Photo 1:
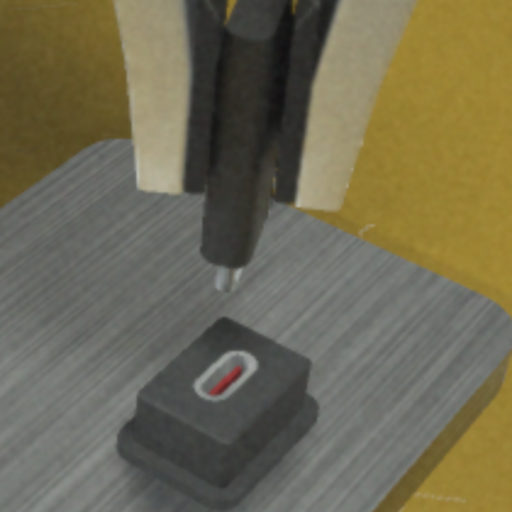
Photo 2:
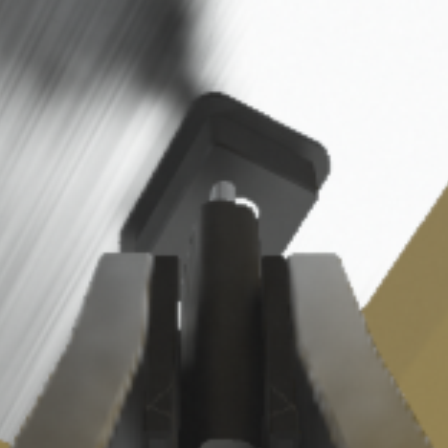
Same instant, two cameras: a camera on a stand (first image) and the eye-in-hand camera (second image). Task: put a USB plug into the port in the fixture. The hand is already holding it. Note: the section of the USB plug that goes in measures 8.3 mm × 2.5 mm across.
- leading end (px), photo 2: (218, 212)
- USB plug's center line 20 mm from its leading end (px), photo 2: (219, 333)
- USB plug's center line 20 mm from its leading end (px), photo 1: (244, 151)
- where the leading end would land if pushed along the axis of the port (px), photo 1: (223, 331)
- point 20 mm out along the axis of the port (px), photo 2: (231, 327)
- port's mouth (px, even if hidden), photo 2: (225, 238)
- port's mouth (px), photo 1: (226, 375)
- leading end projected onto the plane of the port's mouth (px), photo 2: (216, 171)
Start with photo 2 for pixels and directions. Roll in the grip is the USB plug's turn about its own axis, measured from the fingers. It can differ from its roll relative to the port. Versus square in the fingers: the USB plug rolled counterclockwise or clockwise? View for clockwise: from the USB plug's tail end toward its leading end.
clockwise
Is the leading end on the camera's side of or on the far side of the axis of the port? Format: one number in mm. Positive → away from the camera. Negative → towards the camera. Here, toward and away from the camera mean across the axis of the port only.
-8
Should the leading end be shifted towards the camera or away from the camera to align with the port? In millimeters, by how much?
8 mm away
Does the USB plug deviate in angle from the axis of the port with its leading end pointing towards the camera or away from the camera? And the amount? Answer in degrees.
9° towards
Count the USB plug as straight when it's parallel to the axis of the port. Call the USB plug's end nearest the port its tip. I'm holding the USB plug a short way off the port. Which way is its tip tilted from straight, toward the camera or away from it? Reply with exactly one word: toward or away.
toward
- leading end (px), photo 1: (231, 269)
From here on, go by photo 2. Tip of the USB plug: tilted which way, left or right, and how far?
2° to the right
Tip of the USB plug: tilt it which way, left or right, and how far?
2° to the left
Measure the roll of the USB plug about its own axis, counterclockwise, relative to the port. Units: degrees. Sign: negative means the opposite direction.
18
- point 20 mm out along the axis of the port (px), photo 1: (244, 249)
